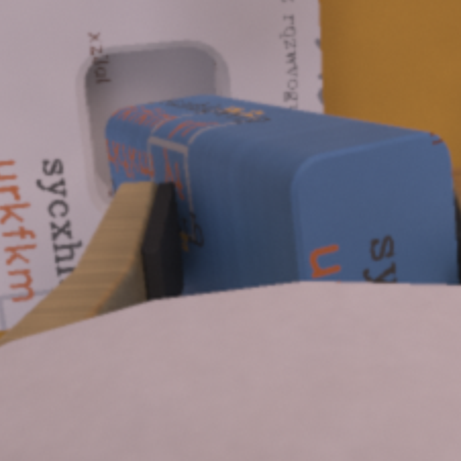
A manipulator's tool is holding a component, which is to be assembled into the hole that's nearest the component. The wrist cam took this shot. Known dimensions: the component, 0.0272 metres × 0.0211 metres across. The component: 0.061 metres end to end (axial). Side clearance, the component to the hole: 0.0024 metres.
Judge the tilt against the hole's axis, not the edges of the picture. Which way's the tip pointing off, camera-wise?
Away from the camera.
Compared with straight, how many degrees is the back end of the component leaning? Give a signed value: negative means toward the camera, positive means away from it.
-5°
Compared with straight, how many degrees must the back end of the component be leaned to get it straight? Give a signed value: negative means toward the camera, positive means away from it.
+5°
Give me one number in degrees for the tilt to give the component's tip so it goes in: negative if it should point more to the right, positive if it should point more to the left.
-20°
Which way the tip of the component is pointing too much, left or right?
It points too much to the left.
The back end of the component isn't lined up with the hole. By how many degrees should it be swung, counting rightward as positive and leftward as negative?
-20°
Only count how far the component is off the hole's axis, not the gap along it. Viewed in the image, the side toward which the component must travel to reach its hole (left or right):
Left
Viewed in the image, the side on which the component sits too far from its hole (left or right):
Right
